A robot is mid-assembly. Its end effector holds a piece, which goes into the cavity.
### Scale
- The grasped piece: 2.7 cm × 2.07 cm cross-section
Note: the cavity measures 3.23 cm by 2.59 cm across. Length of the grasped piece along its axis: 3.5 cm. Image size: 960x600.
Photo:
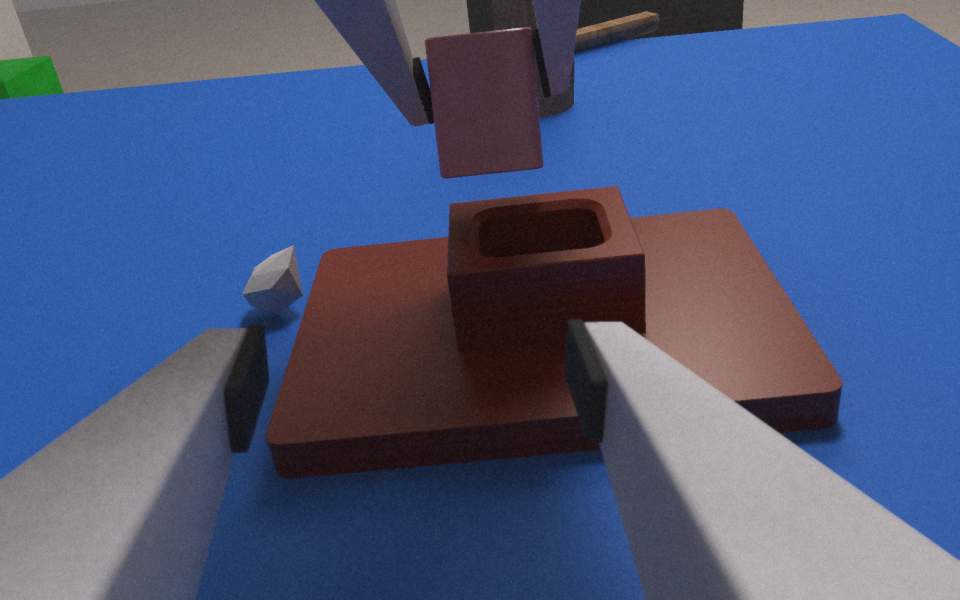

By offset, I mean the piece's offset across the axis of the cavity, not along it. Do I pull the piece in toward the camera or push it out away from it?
Pull it in toward the camera, 12.3 mm.
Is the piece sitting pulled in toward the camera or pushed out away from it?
Pushed out away from the camera, 12.3 mm.
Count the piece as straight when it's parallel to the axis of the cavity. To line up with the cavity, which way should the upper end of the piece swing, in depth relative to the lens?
Toward the lens
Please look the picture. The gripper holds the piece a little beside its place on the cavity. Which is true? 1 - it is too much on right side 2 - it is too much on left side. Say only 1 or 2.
2
